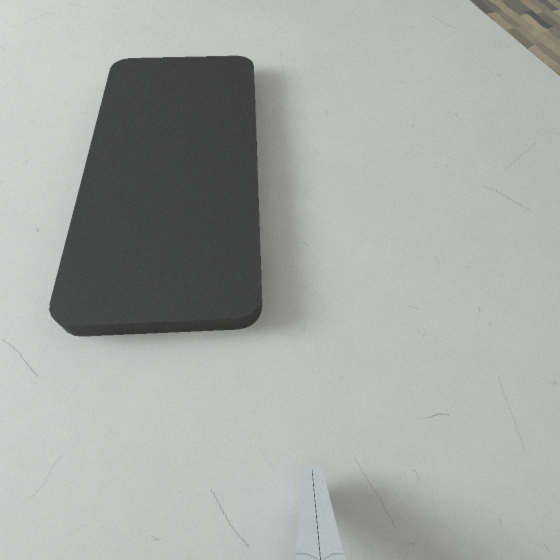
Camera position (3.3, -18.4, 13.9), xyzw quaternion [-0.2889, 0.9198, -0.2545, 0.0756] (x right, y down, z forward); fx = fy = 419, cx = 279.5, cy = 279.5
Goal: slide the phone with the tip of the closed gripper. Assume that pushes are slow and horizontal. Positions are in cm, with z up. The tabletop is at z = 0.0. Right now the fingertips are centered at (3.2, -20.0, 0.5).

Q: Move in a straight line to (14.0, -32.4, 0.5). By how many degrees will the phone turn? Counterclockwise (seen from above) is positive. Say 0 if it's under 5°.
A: 0

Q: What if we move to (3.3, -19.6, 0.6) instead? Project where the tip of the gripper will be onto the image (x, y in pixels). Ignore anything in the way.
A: (302, 488)

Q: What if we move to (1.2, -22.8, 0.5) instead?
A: (414, 437)
